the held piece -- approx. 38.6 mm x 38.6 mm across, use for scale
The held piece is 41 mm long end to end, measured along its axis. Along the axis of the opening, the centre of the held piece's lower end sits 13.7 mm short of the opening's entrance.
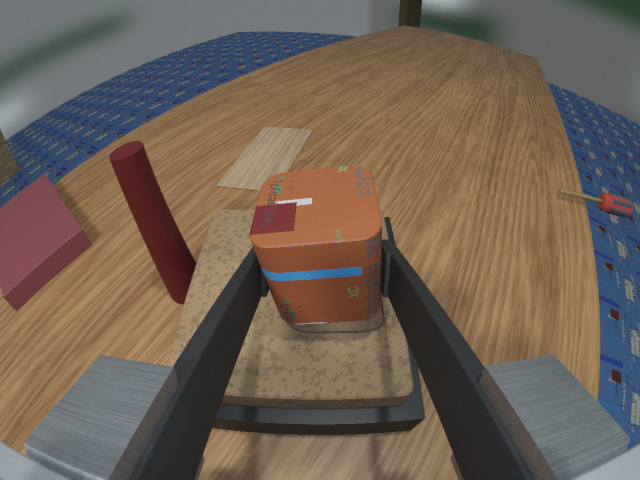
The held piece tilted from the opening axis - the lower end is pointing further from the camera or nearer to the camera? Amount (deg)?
Nearer, 1 deg
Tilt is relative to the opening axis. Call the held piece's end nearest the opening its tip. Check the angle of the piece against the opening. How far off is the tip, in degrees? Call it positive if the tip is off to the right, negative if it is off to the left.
+6°
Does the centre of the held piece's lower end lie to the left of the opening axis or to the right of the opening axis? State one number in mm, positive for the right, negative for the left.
-3.0
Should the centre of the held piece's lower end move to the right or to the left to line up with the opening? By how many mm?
Right, 3.0 mm
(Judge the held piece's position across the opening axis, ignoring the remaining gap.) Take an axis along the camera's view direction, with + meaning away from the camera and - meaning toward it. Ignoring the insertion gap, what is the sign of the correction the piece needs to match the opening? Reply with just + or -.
+
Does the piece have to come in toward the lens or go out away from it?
out
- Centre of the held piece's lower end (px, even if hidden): x=328, y=282
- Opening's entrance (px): x=335, y=288
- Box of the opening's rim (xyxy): [286, 253, 386, 328]
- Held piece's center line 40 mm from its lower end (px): x=315, y=203
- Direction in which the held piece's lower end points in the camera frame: [0.12, 0.71, 0.69]
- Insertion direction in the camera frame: [0.01, 0.70, 0.72]
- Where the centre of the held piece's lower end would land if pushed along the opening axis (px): x=328, y=301
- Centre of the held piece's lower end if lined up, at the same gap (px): x=336, y=269
